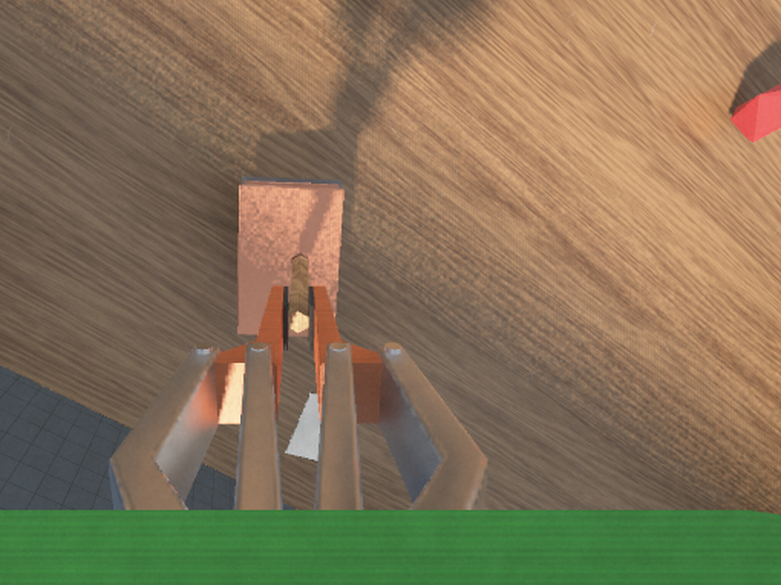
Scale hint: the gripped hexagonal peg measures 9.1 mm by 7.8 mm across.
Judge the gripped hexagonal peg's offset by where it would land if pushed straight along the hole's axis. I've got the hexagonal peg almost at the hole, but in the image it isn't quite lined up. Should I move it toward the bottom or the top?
bottom
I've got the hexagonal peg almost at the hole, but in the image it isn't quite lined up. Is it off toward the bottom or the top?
top
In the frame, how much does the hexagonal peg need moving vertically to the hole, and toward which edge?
1.9 mm, toward the bottom edge
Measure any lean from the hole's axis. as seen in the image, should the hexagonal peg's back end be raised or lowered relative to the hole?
it should be raised.
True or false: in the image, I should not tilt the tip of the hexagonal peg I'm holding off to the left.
False
